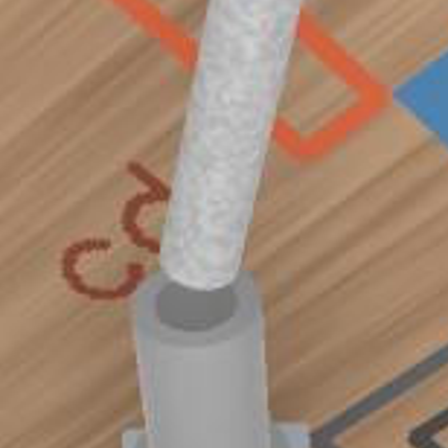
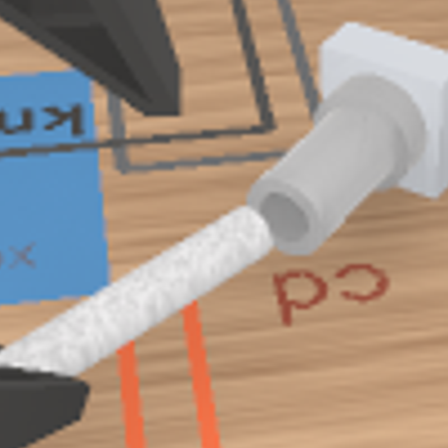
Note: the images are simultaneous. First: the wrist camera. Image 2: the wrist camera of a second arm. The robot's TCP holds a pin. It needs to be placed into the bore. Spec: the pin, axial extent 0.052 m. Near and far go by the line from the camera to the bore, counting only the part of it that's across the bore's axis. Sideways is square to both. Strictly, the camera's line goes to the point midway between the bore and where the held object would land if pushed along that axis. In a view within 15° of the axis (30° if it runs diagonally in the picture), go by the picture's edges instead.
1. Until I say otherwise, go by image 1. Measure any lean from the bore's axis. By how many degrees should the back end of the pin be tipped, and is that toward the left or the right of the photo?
14°, toward the left.
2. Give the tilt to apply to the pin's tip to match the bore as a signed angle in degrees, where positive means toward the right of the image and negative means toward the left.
+14°
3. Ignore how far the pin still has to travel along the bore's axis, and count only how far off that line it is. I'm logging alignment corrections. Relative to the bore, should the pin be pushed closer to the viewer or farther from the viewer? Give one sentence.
It should be pushed farther from the viewer.
